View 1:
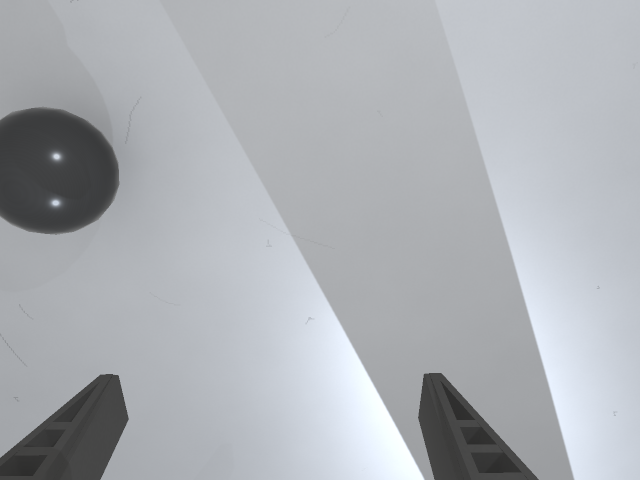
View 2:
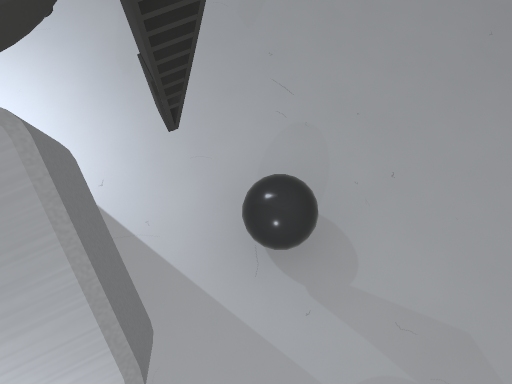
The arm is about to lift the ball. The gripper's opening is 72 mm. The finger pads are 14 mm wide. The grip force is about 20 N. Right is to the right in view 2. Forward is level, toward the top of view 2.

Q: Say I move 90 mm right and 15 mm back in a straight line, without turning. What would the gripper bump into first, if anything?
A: Nothing
